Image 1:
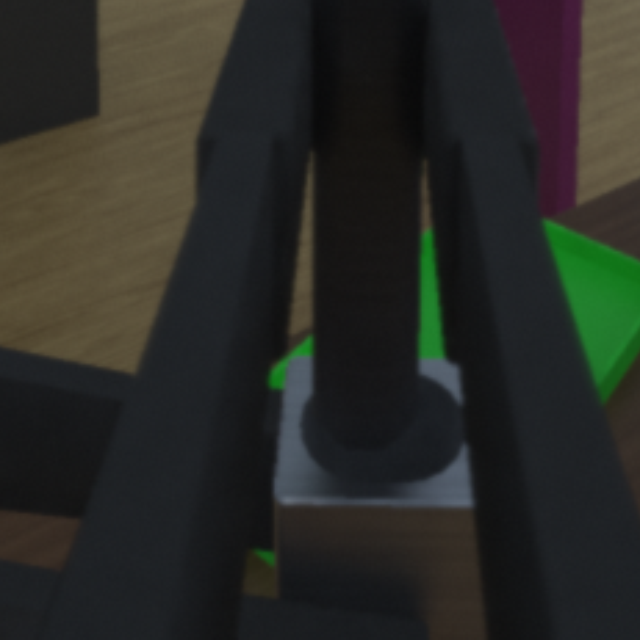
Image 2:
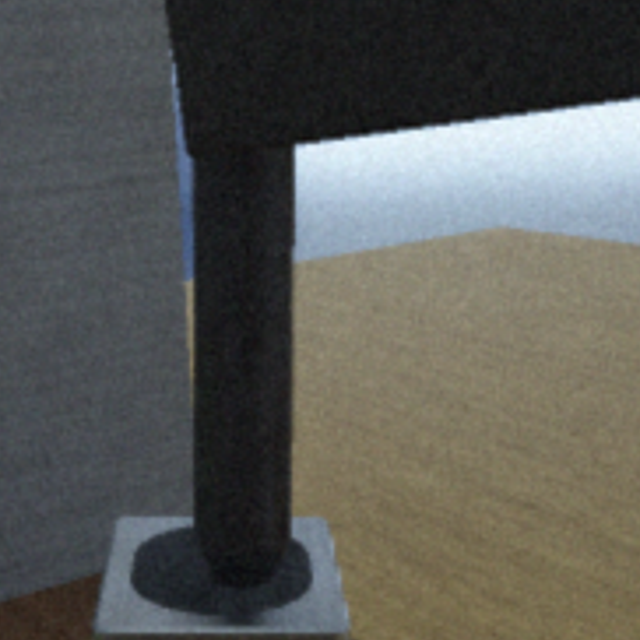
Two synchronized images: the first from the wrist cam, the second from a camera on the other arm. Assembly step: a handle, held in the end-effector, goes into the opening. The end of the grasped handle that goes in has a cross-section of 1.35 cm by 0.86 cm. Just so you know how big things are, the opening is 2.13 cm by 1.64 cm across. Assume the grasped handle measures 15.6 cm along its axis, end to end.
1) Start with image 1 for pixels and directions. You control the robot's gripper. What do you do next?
It's lined up and straight, so push it straight in.
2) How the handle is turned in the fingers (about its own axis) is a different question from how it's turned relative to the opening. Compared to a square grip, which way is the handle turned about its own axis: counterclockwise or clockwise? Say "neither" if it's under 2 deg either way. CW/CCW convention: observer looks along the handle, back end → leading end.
neither
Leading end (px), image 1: (365, 432)
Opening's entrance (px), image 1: (382, 423)
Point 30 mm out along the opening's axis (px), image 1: (386, 212)
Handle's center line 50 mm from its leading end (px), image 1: (368, 66)
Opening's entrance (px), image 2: (221, 565)
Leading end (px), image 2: (242, 570)
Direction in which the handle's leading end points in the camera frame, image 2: [0.00, 0.99, 0.16]
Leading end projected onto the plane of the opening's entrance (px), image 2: (242, 575)
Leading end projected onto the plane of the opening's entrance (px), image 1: (365, 435)
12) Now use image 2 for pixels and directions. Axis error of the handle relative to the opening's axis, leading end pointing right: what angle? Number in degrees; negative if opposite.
0
